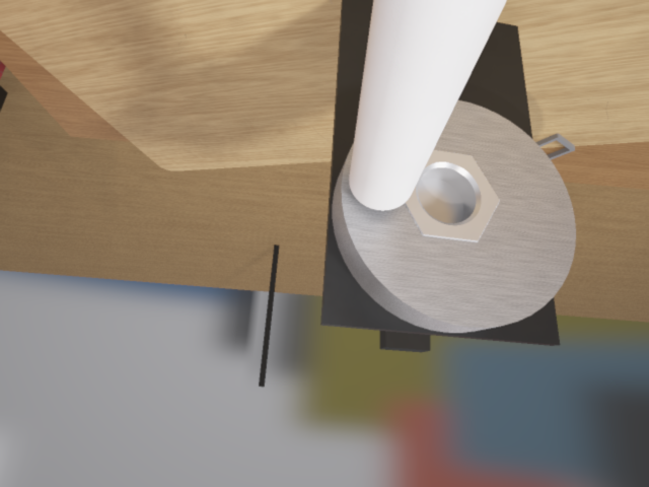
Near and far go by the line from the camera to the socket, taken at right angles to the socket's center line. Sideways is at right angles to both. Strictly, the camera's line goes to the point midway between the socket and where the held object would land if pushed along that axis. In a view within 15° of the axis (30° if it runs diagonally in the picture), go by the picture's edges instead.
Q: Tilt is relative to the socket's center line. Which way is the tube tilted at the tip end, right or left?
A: Right

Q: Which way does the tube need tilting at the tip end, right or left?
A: Left

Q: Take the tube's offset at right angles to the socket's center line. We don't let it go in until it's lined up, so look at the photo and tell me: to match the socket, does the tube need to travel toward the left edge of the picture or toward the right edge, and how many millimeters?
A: Toward the right edge, 31.5 mm
